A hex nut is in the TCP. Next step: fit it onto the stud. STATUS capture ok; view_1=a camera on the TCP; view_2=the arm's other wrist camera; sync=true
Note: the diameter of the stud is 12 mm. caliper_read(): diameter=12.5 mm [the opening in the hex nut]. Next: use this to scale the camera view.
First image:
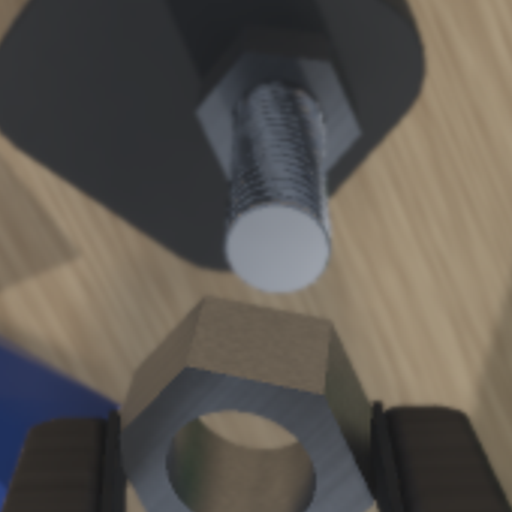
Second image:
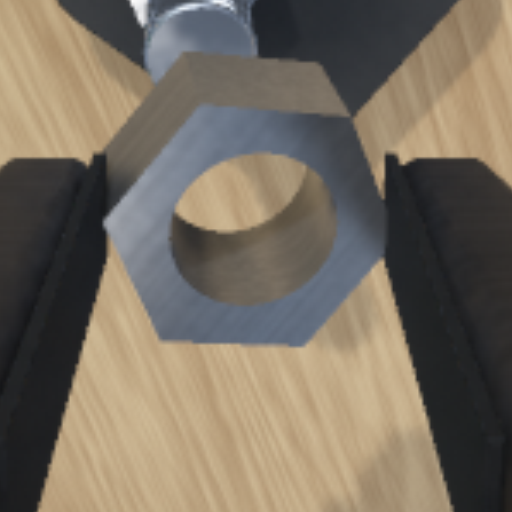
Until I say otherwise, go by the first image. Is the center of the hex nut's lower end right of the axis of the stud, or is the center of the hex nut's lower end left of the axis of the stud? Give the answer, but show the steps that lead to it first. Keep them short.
Leading end at [255, 392], stud at [277, 250]
Gap along the axis ≈ 23.2 mm
Pushed straight on, it lands at [259, 252]
Its miss has a component of 18.3 px left
Scale that way ≈ 9.22 px/mm
Offset = 18.3 / 9.22 = 2.0 mm
=> Left
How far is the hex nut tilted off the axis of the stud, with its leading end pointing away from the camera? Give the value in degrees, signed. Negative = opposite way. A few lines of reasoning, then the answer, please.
If it were straight, the hex nut would be seen about 39° from end-on
It's seen about 40° from end-on
Its back end leans 40 - 39 = 1° farther from the camera, so its leading end points closer to the camera
=> -1
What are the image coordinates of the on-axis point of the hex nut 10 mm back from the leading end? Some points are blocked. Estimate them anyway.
[240, 471]
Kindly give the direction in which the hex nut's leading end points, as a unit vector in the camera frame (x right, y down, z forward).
[0.20, -0.35, 0.92]
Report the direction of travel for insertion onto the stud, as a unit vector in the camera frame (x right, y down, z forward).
[0.10, -0.34, 0.93]
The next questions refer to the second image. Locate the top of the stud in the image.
[200, 57]
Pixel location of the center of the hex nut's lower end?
[232, 163]
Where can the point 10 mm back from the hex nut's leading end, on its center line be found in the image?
[254, 229]
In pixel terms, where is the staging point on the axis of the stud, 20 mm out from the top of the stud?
[207, 149]
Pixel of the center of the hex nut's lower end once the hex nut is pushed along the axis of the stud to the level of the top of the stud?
[220, 54]
